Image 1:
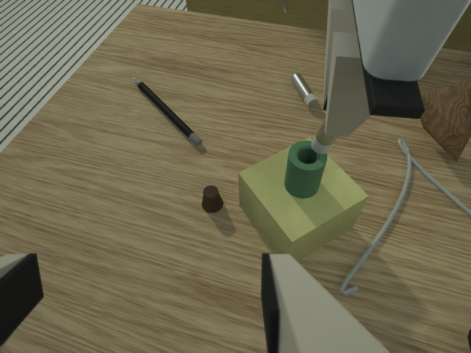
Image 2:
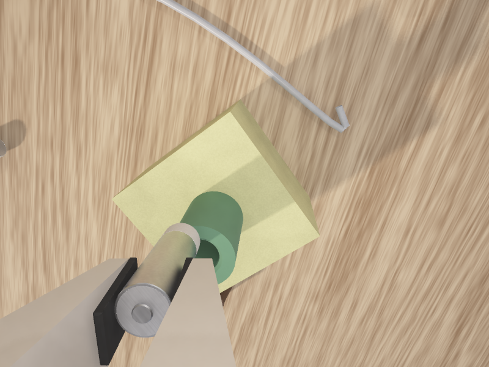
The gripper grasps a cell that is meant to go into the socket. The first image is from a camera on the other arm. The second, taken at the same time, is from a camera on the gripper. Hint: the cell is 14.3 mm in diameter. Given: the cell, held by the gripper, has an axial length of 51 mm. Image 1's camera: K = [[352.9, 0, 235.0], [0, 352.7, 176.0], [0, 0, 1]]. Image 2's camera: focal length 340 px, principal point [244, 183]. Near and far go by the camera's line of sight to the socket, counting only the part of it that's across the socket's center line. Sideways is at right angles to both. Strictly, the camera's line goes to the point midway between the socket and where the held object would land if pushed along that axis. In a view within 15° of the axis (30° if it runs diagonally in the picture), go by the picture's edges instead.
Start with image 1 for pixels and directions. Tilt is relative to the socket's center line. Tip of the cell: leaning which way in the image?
Left
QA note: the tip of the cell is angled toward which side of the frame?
Left
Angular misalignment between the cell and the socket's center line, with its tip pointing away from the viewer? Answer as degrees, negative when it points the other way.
2
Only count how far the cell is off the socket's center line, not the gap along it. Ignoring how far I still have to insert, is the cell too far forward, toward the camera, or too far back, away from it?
It's too far back.
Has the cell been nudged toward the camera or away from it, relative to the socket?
Away from it
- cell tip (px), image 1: [320, 146]
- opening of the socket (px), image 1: [307, 155]
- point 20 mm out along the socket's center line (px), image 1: [311, 136]
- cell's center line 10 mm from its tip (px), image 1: [325, 138]
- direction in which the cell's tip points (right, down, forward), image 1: [-0.14, 0.51, 0.85]
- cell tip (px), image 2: [181, 240]
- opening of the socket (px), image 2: [200, 257]
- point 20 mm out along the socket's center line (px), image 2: [188, 289]
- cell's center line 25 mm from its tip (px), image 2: [166, 267]
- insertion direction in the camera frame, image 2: [0.08, -0.34, 0.94]
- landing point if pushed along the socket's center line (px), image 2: [183, 236]
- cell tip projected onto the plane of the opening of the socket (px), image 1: [319, 148]
